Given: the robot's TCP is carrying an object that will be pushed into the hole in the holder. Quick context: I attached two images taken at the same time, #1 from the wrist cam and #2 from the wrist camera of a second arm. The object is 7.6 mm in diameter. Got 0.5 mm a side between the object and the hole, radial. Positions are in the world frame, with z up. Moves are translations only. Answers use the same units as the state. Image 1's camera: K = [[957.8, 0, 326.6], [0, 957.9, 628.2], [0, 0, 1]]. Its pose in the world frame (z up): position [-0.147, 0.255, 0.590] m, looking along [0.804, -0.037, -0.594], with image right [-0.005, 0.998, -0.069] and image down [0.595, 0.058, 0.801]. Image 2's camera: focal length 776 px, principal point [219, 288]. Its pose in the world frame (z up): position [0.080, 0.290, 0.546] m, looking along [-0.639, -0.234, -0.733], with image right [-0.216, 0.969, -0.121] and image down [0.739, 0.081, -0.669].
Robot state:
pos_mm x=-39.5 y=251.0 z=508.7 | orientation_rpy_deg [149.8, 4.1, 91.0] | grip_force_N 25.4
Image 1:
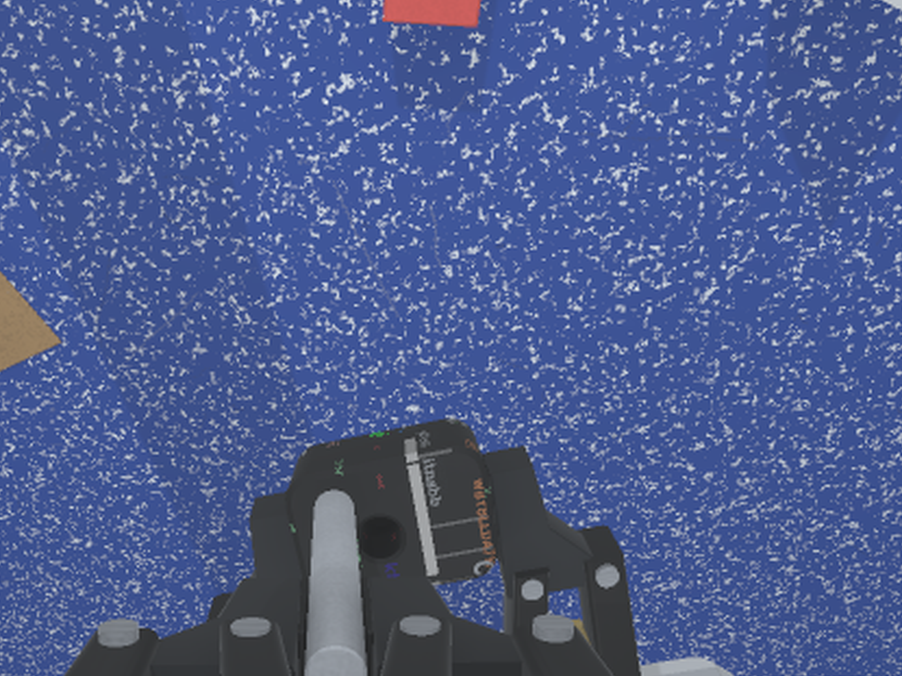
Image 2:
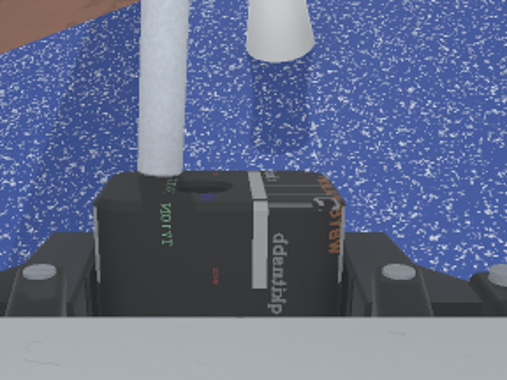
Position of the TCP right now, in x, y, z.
x=-39.5 y=251.0 z=508.7
